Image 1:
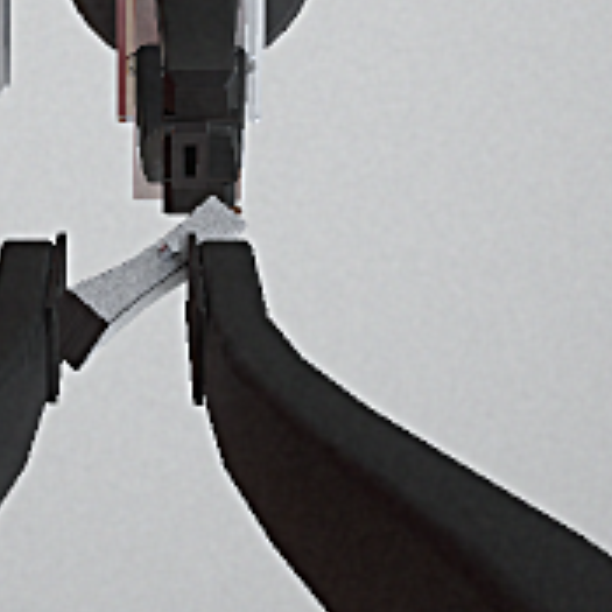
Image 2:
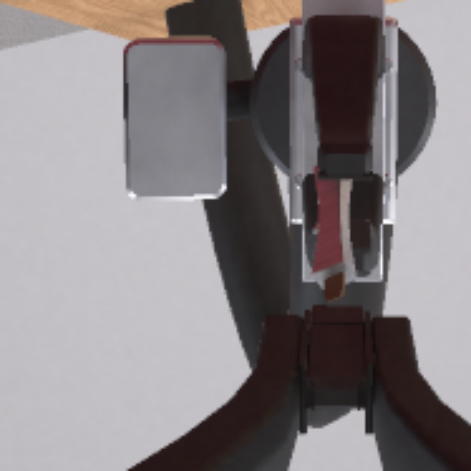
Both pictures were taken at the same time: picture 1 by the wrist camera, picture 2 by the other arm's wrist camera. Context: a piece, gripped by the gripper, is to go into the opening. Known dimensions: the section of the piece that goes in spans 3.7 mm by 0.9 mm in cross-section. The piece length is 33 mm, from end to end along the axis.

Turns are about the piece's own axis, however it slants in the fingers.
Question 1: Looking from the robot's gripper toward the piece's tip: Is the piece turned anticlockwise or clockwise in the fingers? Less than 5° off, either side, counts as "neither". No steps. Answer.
clockwise
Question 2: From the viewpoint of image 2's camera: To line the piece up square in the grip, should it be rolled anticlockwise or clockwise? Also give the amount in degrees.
clockwise, 31°
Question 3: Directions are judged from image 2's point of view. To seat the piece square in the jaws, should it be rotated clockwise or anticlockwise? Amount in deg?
clockwise, 31°
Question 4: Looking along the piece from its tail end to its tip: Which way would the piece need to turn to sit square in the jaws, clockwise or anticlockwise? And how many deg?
anticlockwise, 31°
